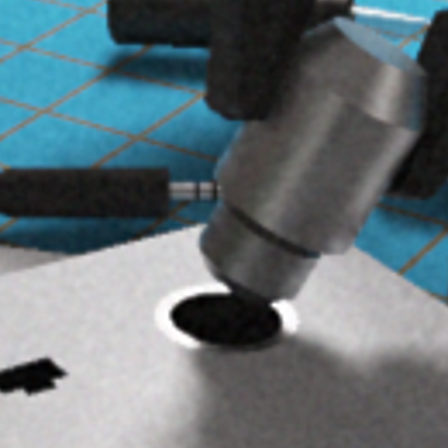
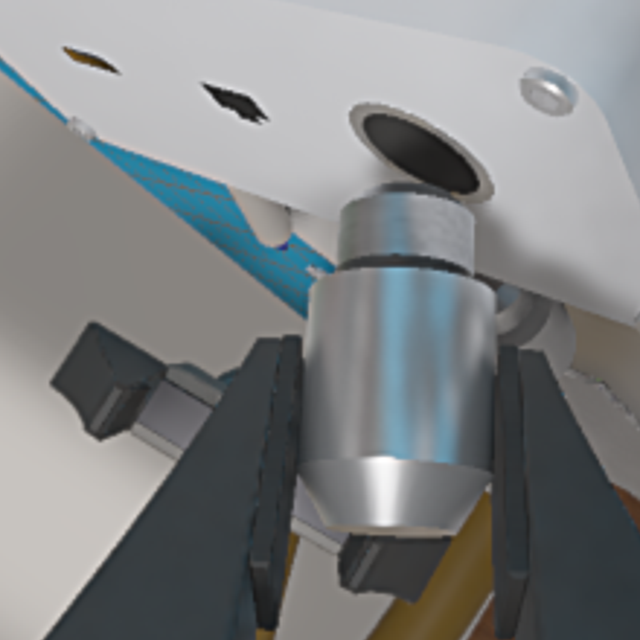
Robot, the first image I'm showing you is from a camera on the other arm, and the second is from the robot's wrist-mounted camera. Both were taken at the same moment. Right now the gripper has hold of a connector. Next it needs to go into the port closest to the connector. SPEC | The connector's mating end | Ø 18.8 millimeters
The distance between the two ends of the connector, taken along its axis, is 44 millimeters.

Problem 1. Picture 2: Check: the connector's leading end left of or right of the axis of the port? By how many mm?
1.8 mm right

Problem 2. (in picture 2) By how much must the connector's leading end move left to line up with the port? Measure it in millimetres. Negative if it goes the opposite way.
+1.8

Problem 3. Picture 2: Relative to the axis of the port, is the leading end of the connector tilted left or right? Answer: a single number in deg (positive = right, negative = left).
-26.0
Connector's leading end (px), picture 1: [239, 280]
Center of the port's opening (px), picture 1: [226, 317]
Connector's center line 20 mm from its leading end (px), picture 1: [300, 178]
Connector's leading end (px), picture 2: [408, 200]
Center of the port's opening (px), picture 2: [420, 154]
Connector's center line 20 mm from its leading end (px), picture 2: [401, 339]
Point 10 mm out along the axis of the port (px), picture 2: [385, 212]
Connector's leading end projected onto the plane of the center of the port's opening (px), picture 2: [431, 160]
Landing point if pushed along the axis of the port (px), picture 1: [237, 317]

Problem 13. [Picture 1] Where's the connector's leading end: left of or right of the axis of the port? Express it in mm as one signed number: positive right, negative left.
+1.8

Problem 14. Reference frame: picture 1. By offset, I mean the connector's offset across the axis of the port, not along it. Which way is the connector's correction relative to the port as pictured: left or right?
Left
